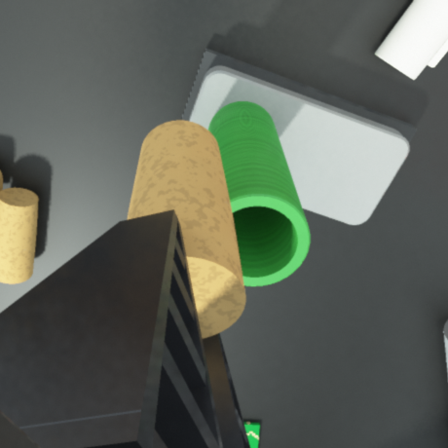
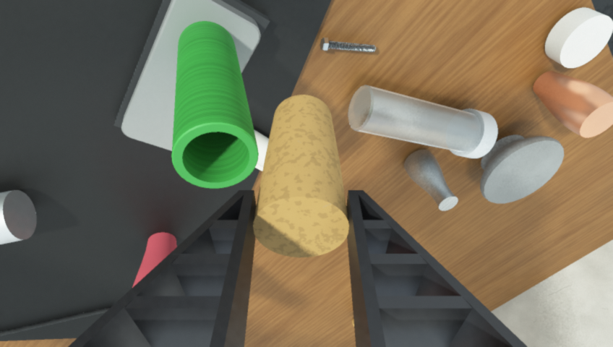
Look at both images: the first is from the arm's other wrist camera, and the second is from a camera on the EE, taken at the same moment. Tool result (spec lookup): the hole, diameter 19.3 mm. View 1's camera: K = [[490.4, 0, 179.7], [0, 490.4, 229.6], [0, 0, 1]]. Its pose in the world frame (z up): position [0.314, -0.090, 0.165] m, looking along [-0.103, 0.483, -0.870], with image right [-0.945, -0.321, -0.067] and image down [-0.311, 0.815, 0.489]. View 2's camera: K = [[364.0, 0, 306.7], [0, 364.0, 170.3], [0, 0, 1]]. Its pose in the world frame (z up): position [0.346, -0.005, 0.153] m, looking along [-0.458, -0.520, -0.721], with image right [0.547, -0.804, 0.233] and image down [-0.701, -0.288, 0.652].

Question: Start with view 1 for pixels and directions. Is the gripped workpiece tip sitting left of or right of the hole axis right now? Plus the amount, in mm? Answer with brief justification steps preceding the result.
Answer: Tip at (180, 155), hole at (255, 243)
Gap along the axis ≈ 2.0 mm
Pushed straight in, it lands at (180, 151)
Its miss has a component of 73.8 px left
Scale that way ≈ 4.53 px/mm
Offset = 73.8 / 4.53 = 16.3 mm
Answer: left, 16.3 mm
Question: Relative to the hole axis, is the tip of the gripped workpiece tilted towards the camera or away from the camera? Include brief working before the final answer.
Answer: If it were straight, the gripped workpiece would be seen about 21° from end-on
It's seen about 34° from end-on
Its back end leans 34 - 21 = 13° away from the camera, so its tip points towards the camera
Answer: towards
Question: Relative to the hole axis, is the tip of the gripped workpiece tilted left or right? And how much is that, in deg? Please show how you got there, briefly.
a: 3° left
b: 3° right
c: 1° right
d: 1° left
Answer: Tip at (180, 155)
20 mm back along its center line: (180, 218)
If it were straight, that would be at (172, 196)
The difference has a component of 6.2 px right
At about 5.68 px/mm, that's 6.2 / 5.68 = 1.1 mm
Its back end leans asin(1.1 / 20) = 3° that way, so its tip points left
Answer: a
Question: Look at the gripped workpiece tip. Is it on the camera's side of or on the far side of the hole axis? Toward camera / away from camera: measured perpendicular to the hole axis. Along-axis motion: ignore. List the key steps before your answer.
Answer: View 1: tip at (180, 155), hole at (255, 243)
View 2: tip at (302, 120), hole at (216, 158)
Let g be the gap along the axis, d the offset away from view 1's camera, and s the offset to the right in view 1
s ≈ -16.3 mm
In view 1 it looks -20.1 mm out along the axis: 0.52 g + 0.85 d + 0.12 s = -20.1
In view 2 it looks -9.1 mm out along the axis: 0.63 g - 0.1 d + 0.77 s = -9.1
Solving: g = 1.9 mm, d = -22.5 mm
Answer: camera's side
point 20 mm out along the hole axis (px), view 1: (262, 295)
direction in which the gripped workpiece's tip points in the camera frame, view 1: [0.00, -0.67, 0.74]
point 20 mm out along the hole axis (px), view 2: (220, 207)
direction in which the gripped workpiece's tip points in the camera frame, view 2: [0.00, -0.67, 0.74]
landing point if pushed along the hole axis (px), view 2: (301, 116)
